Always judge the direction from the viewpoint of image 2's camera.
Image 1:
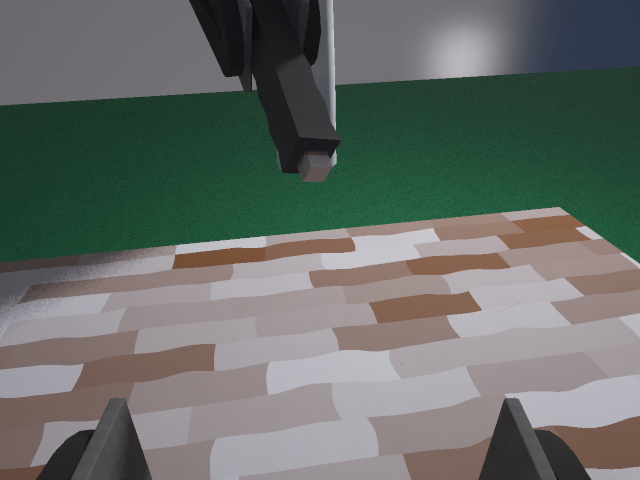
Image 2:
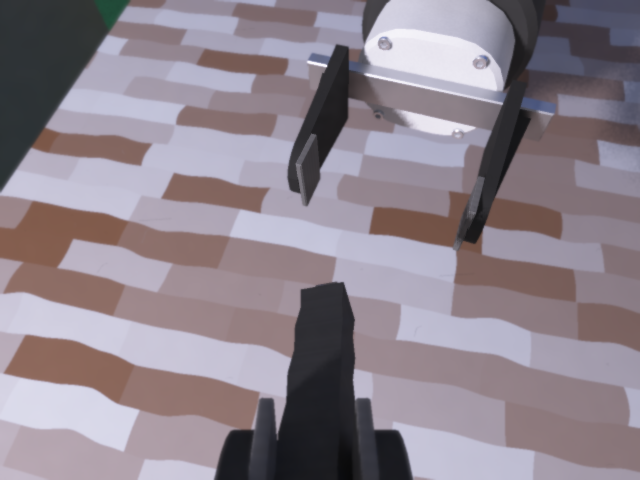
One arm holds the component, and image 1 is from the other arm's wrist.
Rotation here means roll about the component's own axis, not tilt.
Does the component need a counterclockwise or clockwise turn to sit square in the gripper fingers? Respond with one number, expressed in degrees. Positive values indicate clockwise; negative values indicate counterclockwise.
15
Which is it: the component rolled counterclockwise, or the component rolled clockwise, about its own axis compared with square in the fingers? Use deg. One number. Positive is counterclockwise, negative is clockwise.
15
